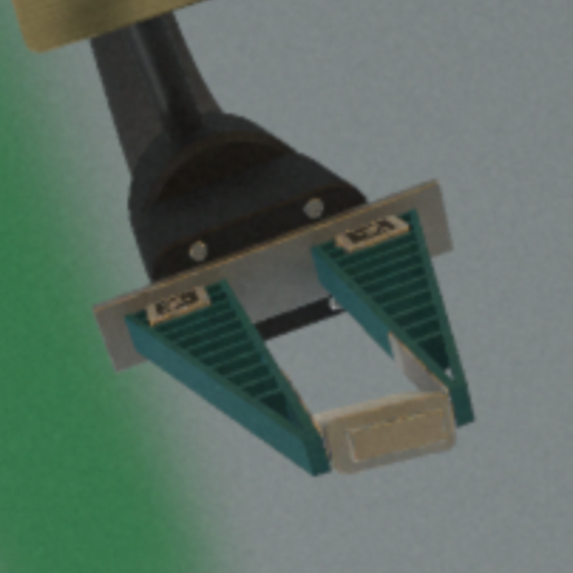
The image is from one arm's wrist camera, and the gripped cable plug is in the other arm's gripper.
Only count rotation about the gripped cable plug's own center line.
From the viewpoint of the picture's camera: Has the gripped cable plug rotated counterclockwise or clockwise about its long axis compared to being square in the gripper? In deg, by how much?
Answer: Clockwise, 6°
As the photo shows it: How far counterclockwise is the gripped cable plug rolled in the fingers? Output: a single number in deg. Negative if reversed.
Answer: -6
